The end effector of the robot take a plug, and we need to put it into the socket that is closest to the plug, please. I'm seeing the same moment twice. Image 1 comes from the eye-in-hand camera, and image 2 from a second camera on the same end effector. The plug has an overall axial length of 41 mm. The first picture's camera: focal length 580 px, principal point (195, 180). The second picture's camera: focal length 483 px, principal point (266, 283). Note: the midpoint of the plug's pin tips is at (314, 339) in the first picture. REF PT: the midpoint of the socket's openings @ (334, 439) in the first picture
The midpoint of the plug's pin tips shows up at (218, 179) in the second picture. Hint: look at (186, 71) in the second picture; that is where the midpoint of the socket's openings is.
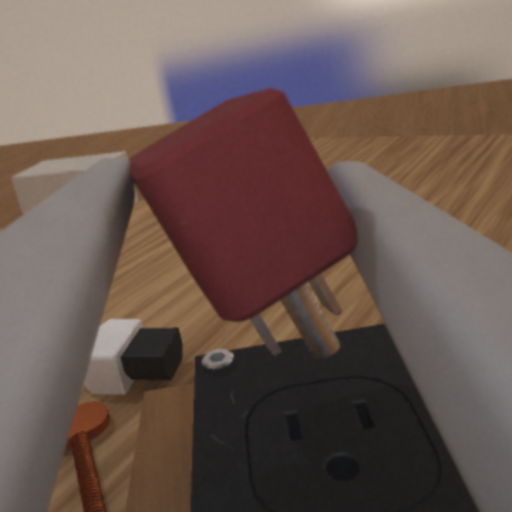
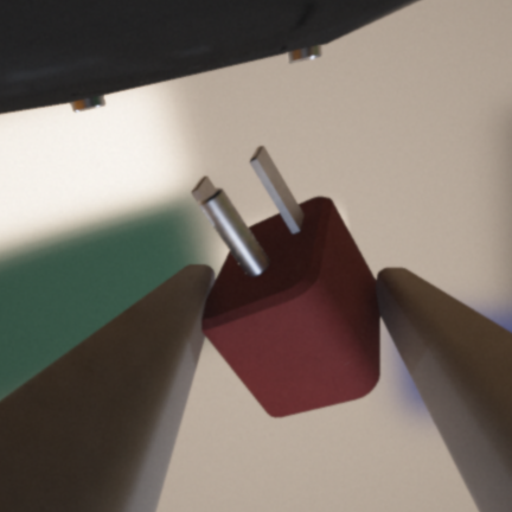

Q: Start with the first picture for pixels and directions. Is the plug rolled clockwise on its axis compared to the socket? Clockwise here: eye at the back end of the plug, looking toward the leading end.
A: no
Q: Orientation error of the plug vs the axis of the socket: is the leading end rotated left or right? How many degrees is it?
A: 19° right
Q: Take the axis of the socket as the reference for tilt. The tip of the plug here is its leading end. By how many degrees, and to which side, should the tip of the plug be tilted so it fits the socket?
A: 19° to the left
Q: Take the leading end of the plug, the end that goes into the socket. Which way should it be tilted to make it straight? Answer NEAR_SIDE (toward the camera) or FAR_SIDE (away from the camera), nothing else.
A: FAR_SIDE
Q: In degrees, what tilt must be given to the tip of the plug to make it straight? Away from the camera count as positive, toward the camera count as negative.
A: +4°
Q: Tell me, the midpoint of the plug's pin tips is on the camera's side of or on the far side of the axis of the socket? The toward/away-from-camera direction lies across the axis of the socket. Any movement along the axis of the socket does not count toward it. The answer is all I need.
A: far side
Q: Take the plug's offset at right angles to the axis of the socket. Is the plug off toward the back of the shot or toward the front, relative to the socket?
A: Toward the back
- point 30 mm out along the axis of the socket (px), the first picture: (308, 283)
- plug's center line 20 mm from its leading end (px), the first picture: (256, 240)
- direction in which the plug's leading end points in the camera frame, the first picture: [0.50, 0.85, 0.15]
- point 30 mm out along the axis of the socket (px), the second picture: (233, 257)
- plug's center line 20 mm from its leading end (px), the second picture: (277, 269)
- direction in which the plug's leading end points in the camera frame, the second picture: [-0.51, -0.75, -0.42]
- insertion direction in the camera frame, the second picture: [-0.21, -0.90, -0.39]
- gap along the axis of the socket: 17.3 mm
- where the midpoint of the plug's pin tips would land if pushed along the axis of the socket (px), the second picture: (191, 70)
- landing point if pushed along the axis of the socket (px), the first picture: (328, 423)
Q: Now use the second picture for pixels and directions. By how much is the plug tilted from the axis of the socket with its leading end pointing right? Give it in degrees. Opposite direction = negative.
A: -19
